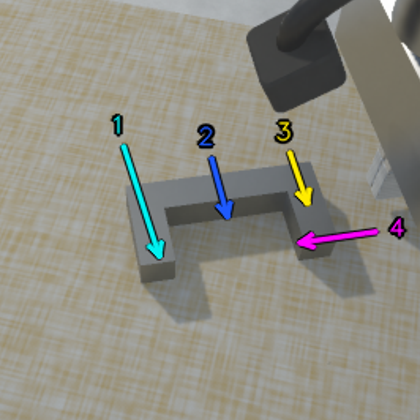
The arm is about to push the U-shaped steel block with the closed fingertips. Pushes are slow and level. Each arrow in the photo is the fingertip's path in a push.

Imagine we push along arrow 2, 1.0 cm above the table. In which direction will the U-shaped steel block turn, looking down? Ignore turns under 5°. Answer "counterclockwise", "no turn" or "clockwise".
no turn
